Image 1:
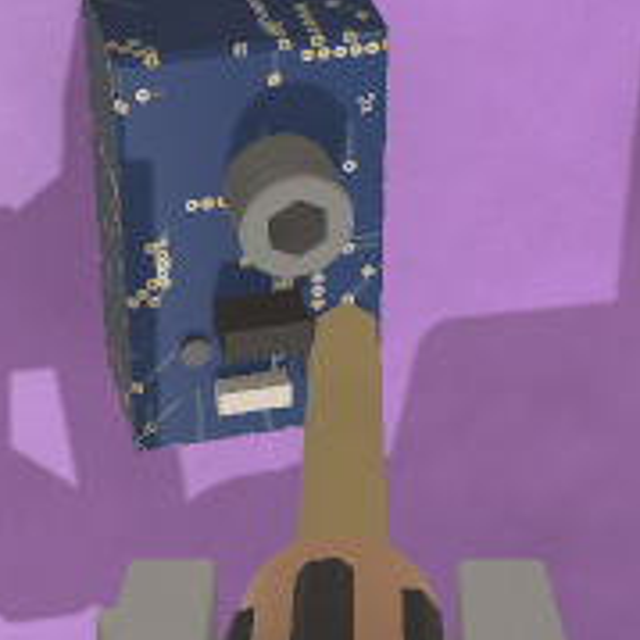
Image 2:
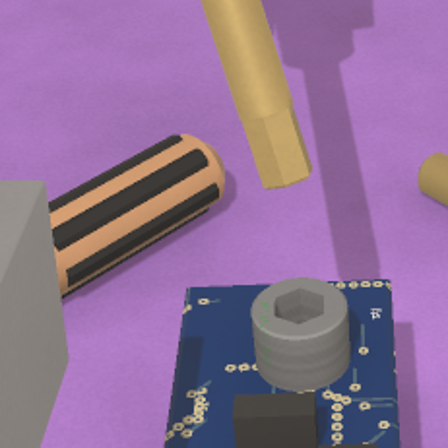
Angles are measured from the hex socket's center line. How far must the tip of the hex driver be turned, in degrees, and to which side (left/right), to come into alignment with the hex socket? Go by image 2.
13 degrees, left
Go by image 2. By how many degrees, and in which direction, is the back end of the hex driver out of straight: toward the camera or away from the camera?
22°, away from the camera
